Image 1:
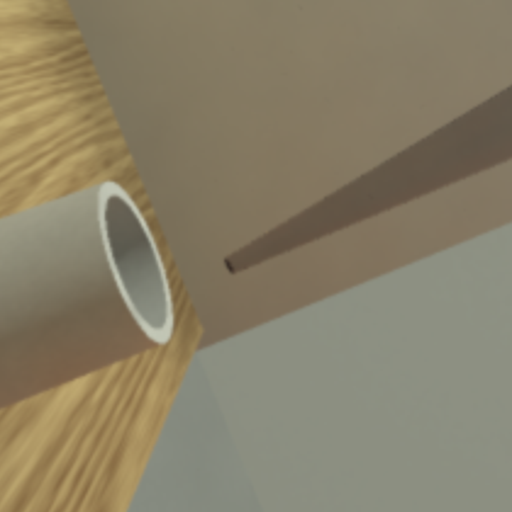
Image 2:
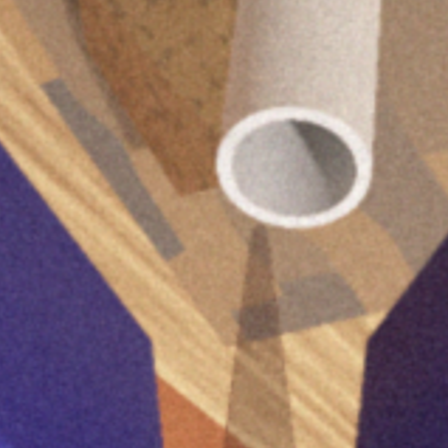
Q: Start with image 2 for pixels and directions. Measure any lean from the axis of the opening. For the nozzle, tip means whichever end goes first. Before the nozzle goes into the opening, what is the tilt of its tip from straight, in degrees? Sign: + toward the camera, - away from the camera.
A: -5°
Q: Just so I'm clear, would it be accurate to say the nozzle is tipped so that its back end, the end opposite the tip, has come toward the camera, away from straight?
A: Yes
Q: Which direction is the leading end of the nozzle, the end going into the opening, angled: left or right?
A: left
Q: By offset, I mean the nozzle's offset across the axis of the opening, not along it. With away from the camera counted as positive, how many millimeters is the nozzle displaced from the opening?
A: 2 mm
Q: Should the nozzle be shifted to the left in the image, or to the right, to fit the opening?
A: It should be shifted to the right.
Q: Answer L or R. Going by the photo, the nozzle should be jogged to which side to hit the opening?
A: R
